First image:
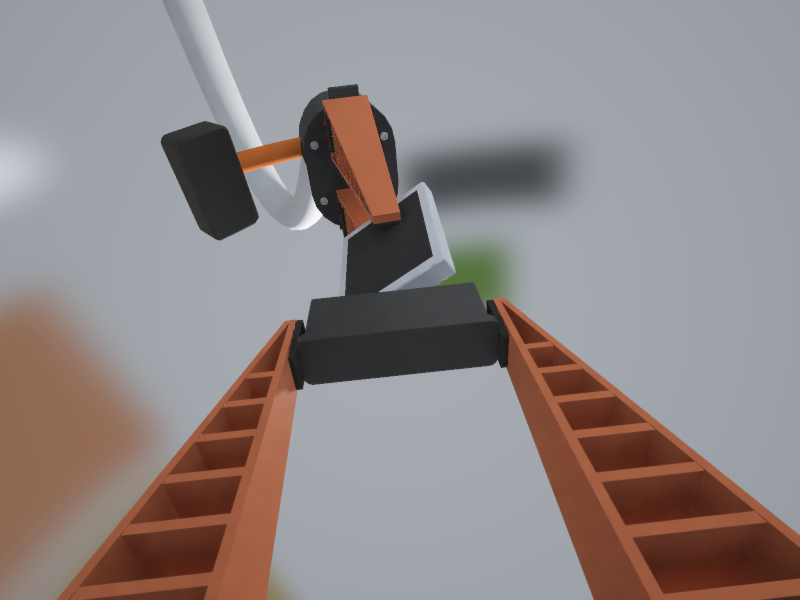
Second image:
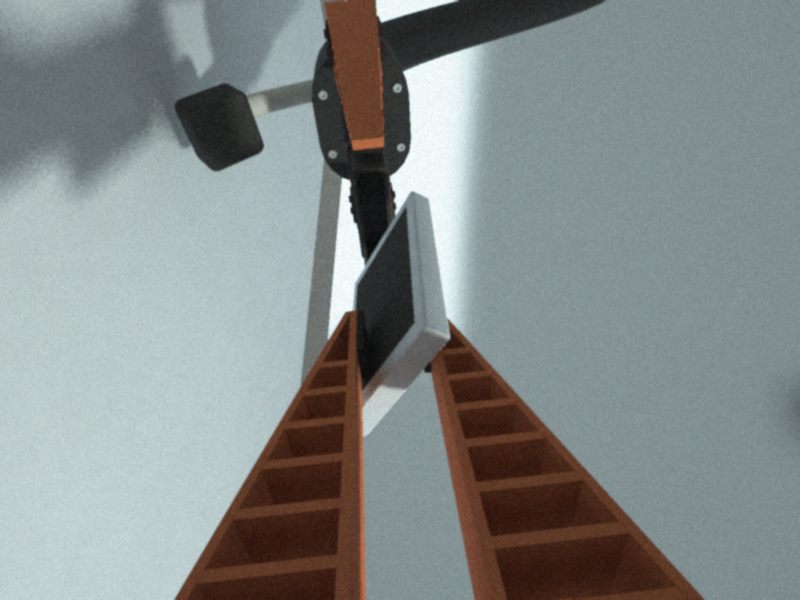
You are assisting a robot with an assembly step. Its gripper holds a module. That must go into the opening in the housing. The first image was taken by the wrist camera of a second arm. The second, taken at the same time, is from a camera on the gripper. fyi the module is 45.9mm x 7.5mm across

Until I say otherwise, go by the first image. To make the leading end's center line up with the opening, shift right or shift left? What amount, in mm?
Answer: 0.0 mm
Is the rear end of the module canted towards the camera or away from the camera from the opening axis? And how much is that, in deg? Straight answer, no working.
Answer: Towards, 5°
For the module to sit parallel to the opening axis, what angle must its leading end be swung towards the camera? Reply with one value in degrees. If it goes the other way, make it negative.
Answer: 5
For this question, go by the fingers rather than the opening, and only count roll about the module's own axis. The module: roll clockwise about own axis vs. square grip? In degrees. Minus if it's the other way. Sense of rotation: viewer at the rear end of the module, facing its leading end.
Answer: 32
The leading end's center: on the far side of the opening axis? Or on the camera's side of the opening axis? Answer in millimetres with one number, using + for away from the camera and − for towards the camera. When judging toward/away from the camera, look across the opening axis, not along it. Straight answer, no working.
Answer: 4.2
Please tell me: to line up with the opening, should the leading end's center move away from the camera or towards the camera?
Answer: Towards
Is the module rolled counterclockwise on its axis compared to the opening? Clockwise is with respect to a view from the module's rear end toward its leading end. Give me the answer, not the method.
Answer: No
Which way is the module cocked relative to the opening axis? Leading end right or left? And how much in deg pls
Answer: 0°
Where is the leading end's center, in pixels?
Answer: (394,301)
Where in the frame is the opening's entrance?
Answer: (394,306)
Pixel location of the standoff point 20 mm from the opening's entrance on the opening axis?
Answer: (391,276)
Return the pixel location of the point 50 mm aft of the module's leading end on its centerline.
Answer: (387,233)
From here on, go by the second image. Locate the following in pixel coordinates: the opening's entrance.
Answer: (376,231)
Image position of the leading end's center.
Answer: (389,244)
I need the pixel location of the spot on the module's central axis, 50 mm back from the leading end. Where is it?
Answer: (390,343)
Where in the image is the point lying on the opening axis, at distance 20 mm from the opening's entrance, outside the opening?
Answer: (379,261)
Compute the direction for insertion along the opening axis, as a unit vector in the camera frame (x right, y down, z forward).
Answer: [-0.11, -0.64, 0.76]
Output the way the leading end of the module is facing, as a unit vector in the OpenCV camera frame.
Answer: [-0.03, -0.65, 0.76]
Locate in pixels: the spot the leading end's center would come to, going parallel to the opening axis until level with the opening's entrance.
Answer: (387,230)
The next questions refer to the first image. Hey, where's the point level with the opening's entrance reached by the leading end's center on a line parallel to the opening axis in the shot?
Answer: (395,318)
